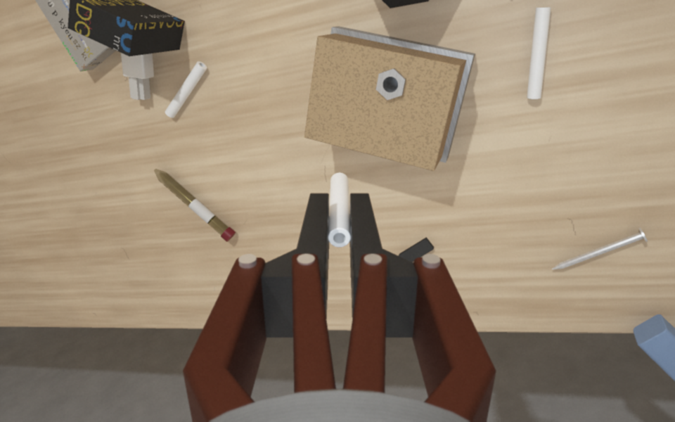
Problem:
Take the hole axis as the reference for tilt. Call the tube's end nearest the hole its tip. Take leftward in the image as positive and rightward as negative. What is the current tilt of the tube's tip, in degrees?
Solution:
19°
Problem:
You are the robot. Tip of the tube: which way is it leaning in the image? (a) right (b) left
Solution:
b
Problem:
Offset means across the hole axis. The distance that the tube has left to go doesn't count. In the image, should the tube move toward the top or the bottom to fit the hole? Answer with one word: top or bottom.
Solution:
top
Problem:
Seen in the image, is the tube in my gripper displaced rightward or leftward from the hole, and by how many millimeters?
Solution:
Leftward, 3 mm
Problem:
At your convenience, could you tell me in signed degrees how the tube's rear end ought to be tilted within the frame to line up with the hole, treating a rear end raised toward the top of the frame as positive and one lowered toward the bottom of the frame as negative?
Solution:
+5°
